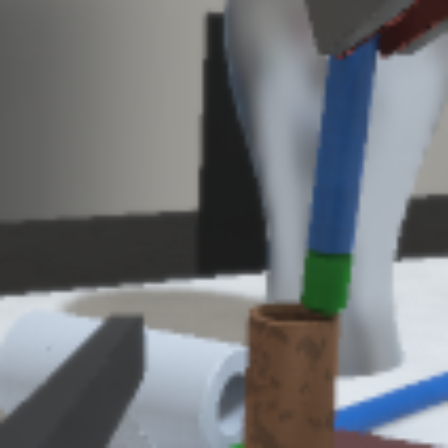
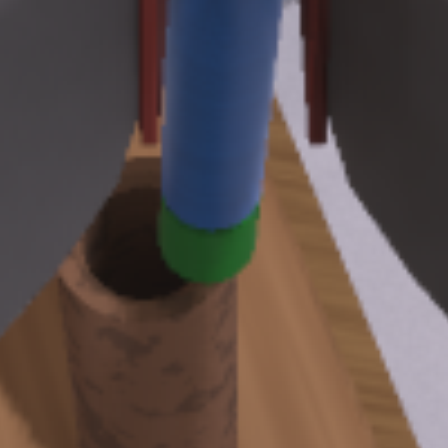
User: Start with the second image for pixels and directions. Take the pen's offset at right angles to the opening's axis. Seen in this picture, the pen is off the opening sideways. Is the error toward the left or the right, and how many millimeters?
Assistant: Toward the right, 4.8 mm
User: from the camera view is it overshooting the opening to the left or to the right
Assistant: to the right
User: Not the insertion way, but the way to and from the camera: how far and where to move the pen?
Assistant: 1.1 mm farther from the camera
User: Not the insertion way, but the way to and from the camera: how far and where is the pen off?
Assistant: 1.1 mm too close to the camera
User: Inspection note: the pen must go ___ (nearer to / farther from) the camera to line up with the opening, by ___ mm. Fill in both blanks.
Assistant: Farther from, 1.1 mm
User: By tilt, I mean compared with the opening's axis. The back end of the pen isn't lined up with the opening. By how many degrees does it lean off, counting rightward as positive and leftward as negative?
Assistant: +2°
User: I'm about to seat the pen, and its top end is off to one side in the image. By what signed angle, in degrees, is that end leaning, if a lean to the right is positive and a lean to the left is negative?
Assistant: 2°
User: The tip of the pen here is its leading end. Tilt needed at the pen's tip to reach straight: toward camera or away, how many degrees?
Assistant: Toward, 4°
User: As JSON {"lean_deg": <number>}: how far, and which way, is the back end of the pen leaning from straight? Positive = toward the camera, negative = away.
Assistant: {"lean_deg": 4}
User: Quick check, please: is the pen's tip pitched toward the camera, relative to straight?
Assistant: No
